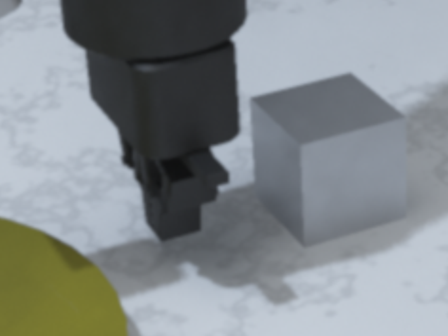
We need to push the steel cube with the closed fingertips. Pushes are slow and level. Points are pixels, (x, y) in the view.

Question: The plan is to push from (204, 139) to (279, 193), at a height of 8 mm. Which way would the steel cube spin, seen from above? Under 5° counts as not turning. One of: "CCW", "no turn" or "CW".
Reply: CCW
